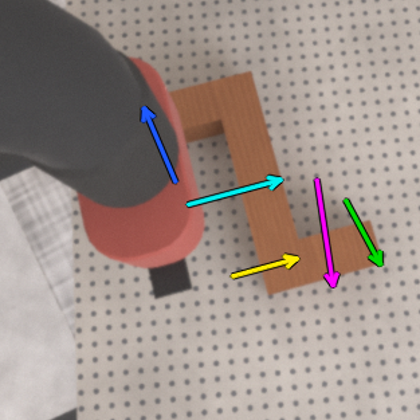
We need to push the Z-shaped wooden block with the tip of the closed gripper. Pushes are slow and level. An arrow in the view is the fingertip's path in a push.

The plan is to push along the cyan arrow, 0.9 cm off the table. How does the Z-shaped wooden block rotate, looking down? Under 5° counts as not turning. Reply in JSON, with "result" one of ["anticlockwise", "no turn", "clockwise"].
{"result": "no turn"}
